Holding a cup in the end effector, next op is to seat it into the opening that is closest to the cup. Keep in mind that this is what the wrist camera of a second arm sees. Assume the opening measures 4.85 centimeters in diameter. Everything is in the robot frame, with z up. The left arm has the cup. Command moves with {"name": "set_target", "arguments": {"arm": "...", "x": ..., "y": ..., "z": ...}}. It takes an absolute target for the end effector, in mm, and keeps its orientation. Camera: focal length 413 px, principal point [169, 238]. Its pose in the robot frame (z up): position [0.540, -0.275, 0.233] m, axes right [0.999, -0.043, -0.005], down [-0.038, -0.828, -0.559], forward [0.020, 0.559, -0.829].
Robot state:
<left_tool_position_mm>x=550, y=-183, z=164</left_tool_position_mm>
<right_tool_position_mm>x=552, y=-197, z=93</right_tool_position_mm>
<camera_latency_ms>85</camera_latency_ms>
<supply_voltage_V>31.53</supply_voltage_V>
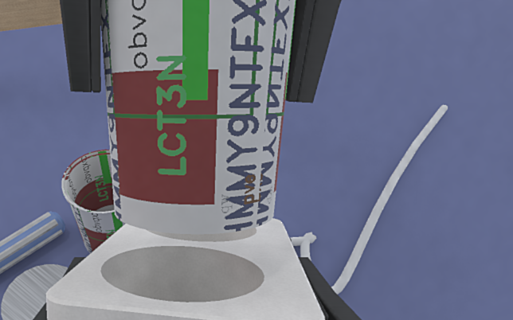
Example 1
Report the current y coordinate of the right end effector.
-197 mm
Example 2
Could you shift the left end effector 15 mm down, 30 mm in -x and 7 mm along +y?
{"name": "set_target", "arguments": {"arm": "left", "x": 520, "y": -176, "z": 149}}
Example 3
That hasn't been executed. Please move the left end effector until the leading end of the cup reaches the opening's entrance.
{"name": "set_target", "arguments": {"arm": "left", "x": 546, "y": -195, "z": 151}}
